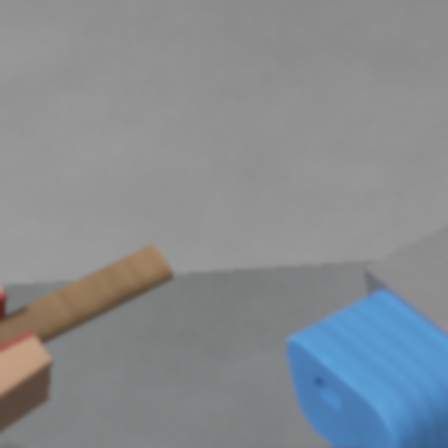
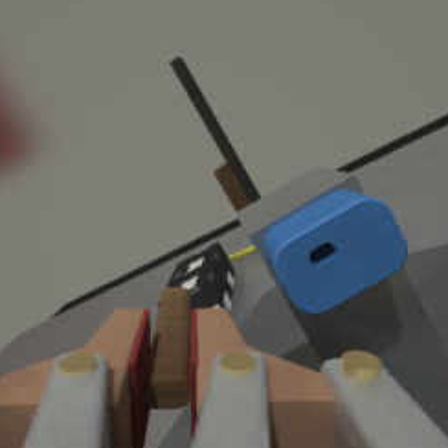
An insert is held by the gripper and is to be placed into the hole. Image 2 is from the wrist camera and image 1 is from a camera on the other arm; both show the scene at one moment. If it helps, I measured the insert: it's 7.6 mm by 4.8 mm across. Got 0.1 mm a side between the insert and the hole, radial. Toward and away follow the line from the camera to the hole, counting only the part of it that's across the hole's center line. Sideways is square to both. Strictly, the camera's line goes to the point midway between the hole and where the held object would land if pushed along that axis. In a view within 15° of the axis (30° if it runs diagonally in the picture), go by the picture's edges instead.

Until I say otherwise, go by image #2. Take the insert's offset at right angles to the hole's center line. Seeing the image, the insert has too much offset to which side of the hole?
The left
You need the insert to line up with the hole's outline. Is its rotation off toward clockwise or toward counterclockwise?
It's off toward clockwise.
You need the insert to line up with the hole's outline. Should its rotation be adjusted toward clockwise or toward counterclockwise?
It should be adjusted toward counterclockwise.
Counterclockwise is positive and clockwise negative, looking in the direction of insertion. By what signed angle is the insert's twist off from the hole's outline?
-31°
